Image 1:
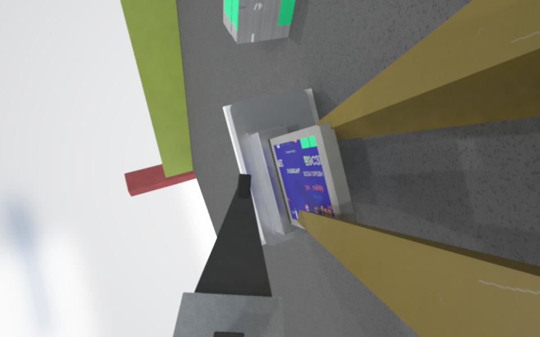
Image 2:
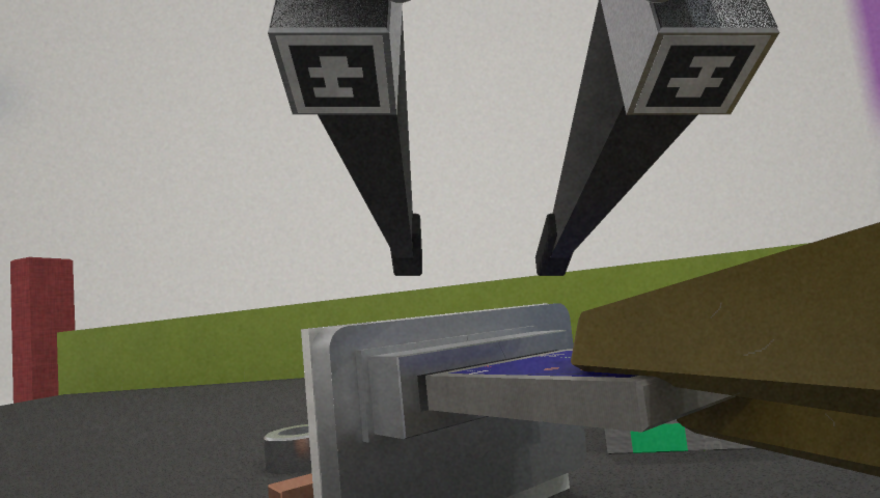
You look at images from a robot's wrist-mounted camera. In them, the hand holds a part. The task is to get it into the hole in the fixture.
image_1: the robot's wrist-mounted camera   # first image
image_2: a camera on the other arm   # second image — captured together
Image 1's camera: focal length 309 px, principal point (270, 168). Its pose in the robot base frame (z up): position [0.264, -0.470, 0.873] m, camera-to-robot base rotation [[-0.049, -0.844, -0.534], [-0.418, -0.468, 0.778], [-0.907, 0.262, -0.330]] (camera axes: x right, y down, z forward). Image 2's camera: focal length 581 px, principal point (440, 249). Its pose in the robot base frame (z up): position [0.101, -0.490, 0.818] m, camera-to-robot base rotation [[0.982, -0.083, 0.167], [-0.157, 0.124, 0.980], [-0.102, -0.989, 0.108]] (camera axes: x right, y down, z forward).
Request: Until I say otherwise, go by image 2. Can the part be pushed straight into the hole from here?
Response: Yes. It's lined up and straight, so push it straight in.

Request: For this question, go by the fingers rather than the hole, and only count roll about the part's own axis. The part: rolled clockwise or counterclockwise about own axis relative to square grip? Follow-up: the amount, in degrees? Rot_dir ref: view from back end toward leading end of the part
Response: Counterclockwise, 27°
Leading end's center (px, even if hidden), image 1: (286, 180)
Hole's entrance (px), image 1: (285, 180)
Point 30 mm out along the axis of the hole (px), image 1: (304, 181)
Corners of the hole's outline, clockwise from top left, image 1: (267, 139), (280, 135), (302, 219), (289, 223)
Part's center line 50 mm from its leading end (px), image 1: (323, 182)
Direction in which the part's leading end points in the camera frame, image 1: [-0.34, 0.01, 0.94]
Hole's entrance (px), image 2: (496, 377)
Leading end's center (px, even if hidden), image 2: (502, 376)
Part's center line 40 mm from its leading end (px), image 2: (615, 379)
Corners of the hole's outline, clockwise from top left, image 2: (417, 375), (557, 349), (561, 378), (420, 411)
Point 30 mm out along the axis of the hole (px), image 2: (575, 379)
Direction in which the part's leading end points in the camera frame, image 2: [-0.62, 0.15, 0.77]
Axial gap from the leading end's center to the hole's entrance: 2 mm
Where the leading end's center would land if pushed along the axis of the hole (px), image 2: (496, 376)
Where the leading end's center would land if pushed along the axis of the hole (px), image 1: (284, 180)
